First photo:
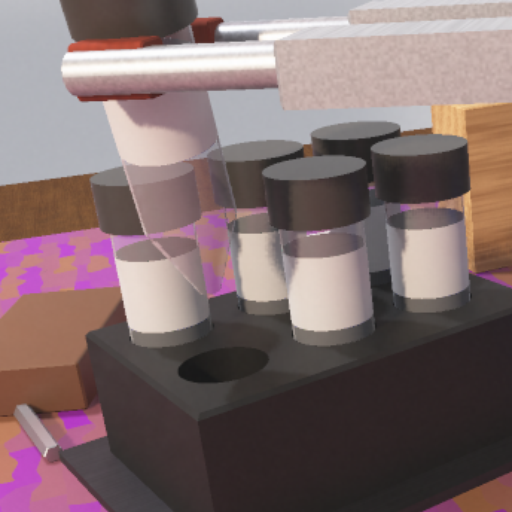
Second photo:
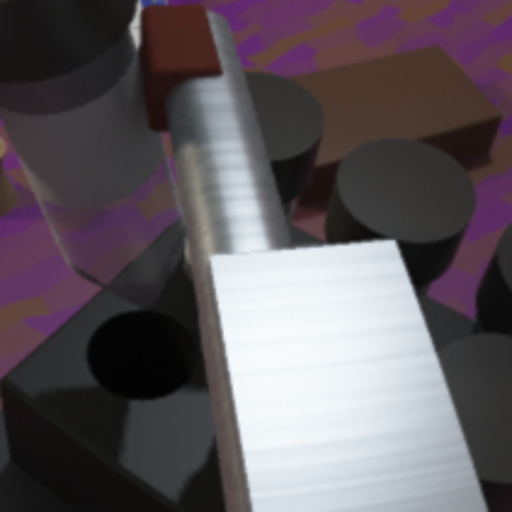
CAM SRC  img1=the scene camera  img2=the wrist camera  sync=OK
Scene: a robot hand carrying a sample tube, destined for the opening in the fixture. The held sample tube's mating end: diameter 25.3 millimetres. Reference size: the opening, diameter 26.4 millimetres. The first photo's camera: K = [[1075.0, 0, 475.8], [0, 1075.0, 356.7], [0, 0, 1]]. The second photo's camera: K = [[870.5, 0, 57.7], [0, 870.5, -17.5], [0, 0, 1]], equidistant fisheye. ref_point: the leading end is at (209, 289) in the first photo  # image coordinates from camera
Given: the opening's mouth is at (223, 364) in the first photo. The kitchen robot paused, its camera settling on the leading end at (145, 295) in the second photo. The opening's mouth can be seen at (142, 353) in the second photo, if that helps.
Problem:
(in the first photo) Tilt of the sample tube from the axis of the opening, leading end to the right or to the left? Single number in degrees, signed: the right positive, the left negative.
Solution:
5

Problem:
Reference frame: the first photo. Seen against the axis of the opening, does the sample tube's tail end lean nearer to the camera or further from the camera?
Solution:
Nearer
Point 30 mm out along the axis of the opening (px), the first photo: (207, 266)
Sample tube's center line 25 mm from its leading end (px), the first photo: (188, 212)
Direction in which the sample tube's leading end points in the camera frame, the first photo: [0.08, 0.79, 0.61]
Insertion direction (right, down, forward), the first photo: [0.06, 0.92, 0.39]
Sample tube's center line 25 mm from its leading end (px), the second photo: (119, 225)
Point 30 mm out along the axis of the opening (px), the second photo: (148, 277)
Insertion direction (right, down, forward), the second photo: [0.02, 0.84, 0.54]
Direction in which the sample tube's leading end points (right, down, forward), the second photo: [0.27, 0.80, 0.54]
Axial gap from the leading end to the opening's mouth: 24 mm
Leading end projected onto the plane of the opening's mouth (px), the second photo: (140, 353)
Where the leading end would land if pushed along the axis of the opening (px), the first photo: (222, 365)
